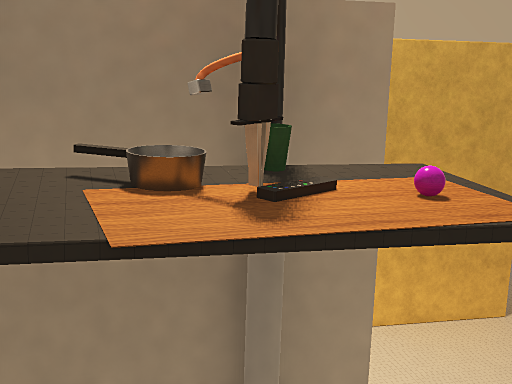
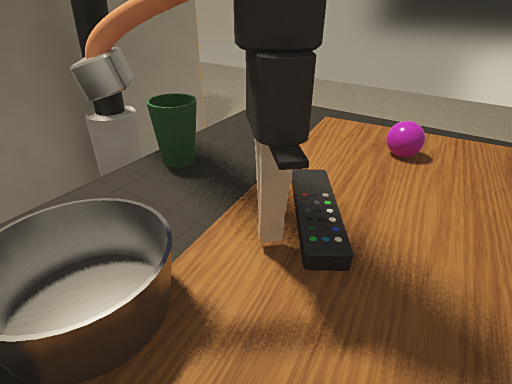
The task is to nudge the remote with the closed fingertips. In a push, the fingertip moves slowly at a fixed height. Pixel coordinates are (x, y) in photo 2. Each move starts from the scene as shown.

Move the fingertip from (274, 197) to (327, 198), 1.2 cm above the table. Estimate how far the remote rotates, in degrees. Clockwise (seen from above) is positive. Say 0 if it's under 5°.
31

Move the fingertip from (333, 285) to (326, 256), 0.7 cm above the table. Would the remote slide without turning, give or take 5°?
Yes.

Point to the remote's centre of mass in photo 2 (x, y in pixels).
(316, 211)

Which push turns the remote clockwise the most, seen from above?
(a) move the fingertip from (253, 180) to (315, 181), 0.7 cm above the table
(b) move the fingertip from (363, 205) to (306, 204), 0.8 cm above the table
(a)

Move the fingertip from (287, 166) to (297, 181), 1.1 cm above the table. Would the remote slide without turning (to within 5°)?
Yes.

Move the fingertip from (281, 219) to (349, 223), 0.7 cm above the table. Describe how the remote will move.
It slides, and turns counterclockwise by about 40° (seen from above).

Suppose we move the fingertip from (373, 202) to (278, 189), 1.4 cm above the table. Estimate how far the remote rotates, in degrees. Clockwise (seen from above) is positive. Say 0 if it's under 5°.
-43

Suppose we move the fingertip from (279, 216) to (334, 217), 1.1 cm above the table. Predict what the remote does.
It slides, and turns counterclockwise by about 30° (seen from above).

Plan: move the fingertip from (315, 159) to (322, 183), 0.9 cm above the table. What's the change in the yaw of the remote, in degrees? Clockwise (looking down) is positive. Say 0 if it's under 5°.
0

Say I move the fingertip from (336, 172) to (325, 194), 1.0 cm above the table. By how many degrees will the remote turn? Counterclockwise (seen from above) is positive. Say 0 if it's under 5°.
12

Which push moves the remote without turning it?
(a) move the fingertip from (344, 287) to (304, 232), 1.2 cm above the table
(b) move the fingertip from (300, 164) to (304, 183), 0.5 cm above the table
(b)
